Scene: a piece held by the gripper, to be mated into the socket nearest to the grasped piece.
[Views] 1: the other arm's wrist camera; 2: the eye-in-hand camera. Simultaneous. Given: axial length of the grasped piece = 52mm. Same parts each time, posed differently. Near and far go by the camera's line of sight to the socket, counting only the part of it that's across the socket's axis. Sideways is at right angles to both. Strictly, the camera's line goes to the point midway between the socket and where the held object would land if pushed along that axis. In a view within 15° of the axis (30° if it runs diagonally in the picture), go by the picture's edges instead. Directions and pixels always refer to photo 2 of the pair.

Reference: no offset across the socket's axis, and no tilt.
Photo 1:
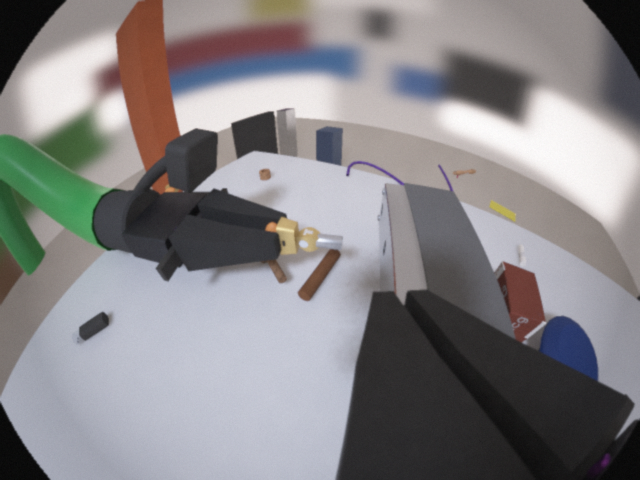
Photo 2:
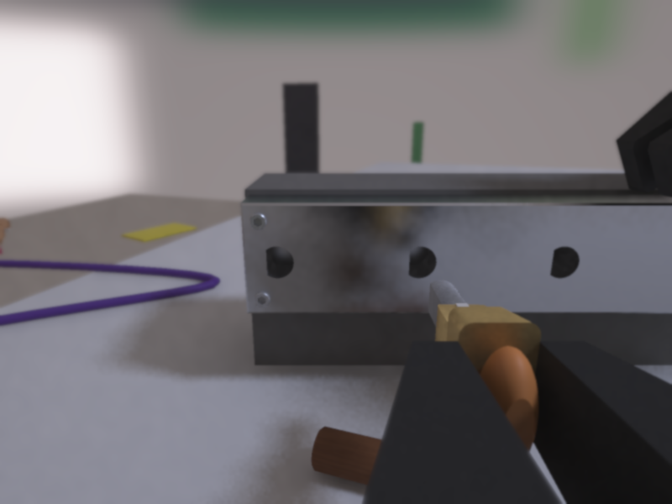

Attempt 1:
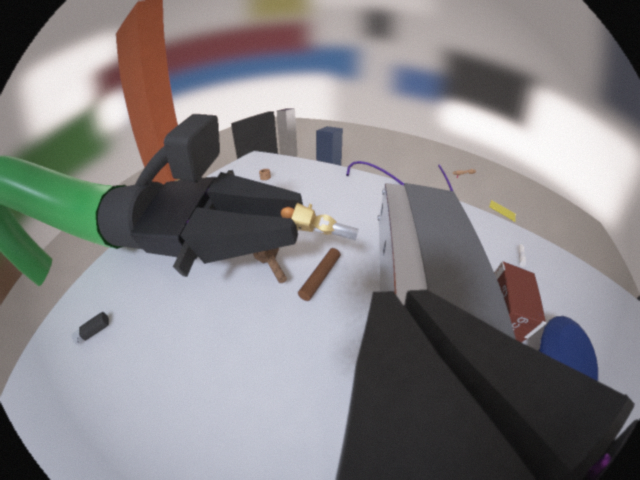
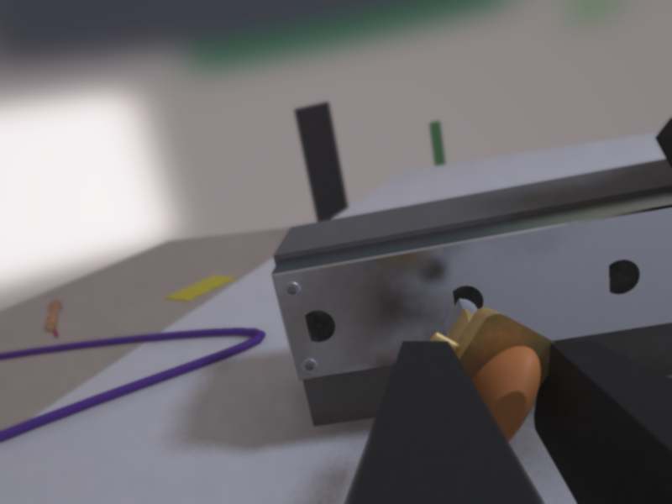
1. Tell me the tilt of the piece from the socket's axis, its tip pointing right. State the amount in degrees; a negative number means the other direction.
3
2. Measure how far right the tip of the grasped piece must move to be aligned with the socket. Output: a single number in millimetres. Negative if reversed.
3.1
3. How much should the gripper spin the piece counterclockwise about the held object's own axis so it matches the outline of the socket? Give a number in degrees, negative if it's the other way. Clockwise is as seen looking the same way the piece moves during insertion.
38
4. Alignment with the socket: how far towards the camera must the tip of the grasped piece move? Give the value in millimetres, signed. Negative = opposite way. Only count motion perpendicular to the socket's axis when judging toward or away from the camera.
-6.5
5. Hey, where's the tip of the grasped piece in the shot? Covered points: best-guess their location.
(460, 315)
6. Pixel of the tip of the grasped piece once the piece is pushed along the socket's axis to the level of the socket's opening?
(445, 290)

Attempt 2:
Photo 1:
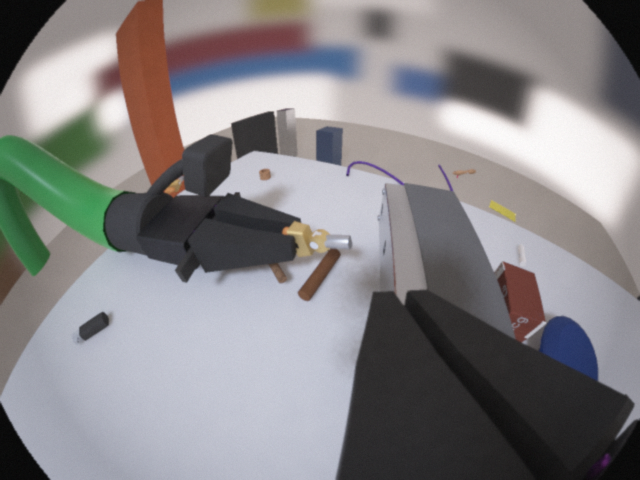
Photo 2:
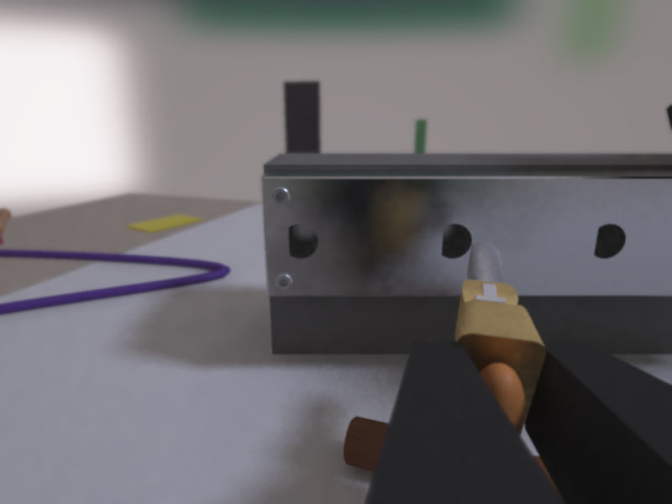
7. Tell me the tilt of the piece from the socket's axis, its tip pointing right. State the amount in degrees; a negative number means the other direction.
13
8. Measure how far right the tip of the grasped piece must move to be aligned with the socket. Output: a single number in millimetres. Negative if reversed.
-0.8
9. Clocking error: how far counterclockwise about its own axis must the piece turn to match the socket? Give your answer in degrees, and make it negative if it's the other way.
0
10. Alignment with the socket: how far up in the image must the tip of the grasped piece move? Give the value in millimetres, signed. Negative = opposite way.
-2.2
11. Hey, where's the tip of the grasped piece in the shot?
(480, 257)
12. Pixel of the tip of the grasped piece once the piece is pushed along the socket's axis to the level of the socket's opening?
(456, 234)

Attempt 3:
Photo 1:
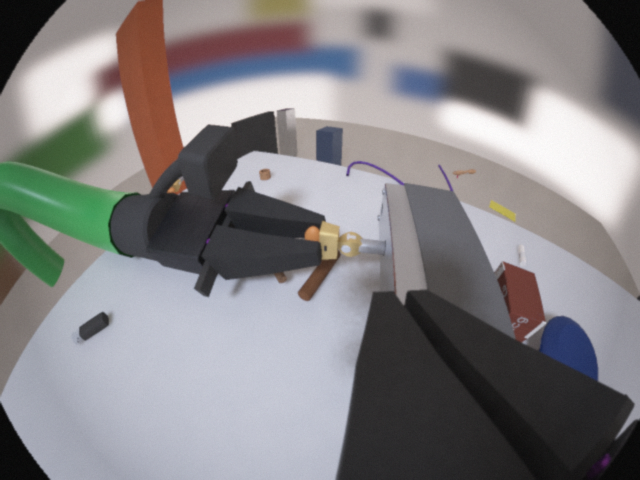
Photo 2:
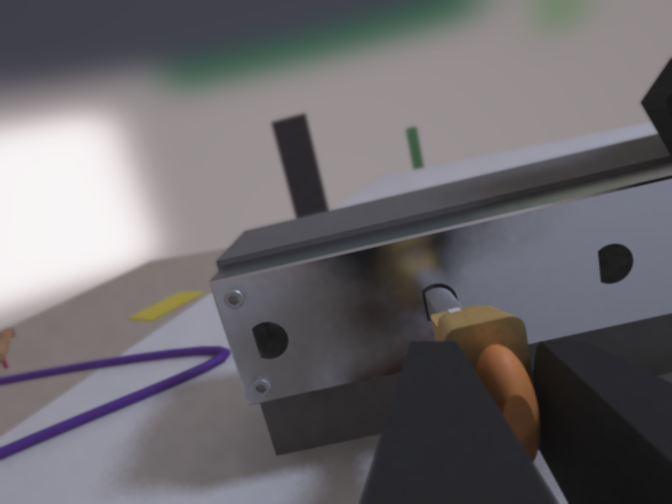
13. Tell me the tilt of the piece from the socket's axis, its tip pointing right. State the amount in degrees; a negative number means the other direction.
0
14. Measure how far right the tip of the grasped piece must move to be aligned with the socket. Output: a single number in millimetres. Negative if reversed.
0.0
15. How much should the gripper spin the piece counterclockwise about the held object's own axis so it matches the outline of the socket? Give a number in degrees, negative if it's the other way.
0
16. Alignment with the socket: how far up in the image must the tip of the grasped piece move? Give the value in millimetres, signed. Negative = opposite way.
0.3
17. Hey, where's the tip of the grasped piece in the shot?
(437, 304)
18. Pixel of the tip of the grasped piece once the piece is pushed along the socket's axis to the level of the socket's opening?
(437, 304)

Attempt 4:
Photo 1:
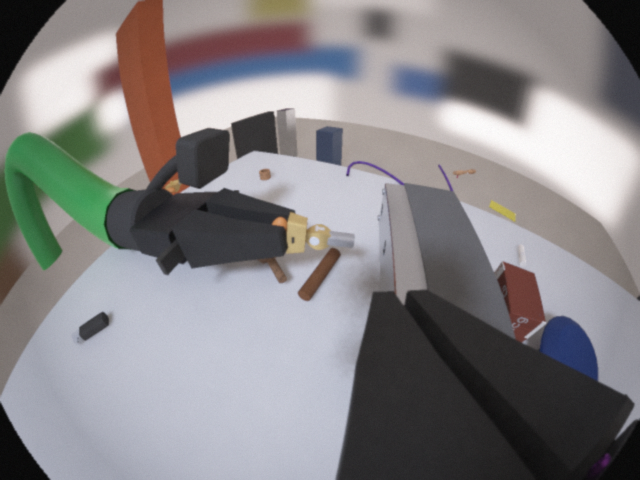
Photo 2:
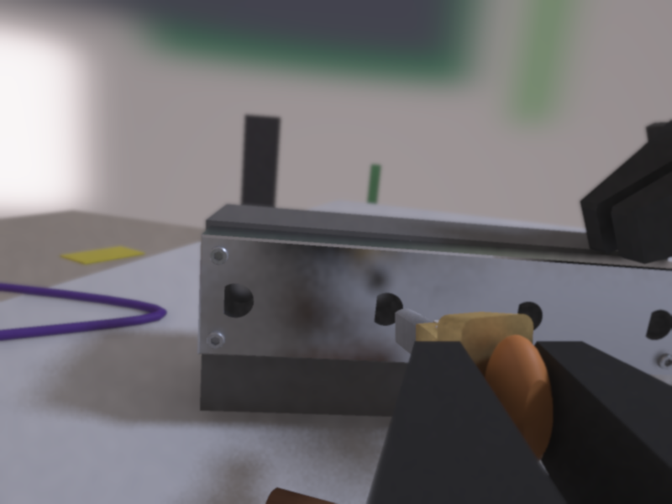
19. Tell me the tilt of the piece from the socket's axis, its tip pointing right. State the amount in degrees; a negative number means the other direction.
-10
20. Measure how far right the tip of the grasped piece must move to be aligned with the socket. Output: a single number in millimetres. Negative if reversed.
-2.0
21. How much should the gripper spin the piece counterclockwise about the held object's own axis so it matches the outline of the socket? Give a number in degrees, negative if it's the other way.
-5
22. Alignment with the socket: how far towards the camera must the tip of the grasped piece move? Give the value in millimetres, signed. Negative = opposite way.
-2.4
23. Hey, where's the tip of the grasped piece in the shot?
(404, 326)
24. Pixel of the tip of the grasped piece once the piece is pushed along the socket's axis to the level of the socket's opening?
(388, 299)
